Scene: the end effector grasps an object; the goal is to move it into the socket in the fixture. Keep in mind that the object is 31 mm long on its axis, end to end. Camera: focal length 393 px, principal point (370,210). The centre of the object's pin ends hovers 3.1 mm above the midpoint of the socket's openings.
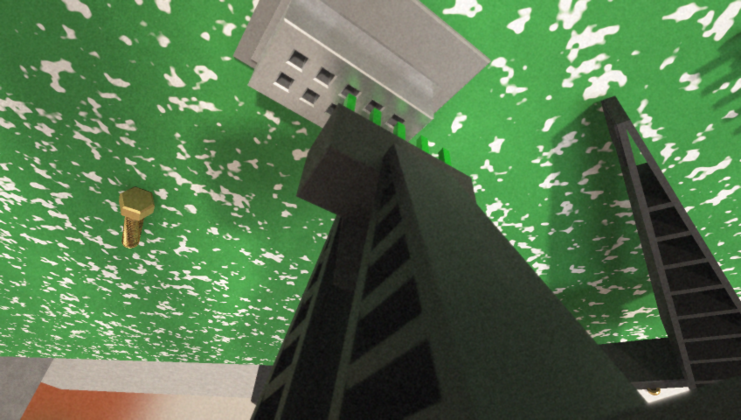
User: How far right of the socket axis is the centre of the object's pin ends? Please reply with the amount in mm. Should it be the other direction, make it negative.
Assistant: 15
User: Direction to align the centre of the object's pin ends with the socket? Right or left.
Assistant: Left
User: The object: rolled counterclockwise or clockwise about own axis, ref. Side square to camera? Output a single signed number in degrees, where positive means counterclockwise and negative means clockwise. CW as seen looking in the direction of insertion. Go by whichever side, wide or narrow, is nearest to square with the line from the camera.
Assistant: -33
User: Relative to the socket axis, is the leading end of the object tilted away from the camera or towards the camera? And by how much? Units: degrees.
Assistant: Away, 8°
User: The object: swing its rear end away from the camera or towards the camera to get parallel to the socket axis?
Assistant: Away
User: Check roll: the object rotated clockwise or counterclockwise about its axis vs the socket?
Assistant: Counterclockwise
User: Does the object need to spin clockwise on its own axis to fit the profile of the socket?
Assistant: Yes
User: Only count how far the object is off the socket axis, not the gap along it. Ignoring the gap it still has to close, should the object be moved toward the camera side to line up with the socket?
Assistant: Yes
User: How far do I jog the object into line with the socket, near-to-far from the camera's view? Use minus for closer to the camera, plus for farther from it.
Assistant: -7 mm
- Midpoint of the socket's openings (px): (342,103)
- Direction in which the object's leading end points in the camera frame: [0.05, -0.70, 0.72]
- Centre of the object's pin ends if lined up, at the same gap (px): (341,110)
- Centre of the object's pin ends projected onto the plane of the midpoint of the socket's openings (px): (391,129)
